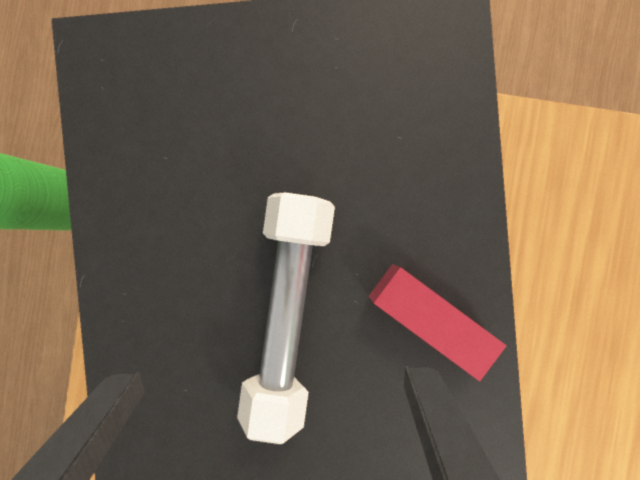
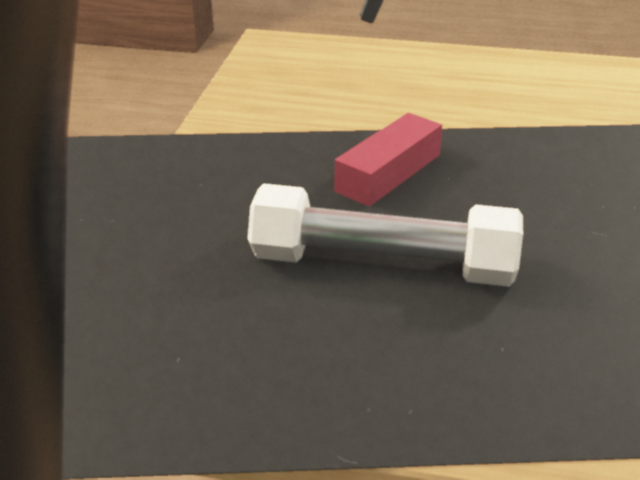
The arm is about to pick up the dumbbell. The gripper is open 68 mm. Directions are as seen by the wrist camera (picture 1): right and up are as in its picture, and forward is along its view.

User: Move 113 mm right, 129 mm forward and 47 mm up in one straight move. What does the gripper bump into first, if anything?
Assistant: Nothing

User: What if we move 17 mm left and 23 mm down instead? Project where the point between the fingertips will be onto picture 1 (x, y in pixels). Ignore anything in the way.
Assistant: (208, 466)

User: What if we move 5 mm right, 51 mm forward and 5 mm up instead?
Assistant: (301, 316)

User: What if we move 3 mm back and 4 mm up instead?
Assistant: (271, 367)

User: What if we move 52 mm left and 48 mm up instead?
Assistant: (71, 195)

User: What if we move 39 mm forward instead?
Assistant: (287, 335)

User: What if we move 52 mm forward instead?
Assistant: (290, 327)

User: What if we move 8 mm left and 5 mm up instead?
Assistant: (240, 358)

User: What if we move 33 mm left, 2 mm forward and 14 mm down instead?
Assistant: (148, 428)
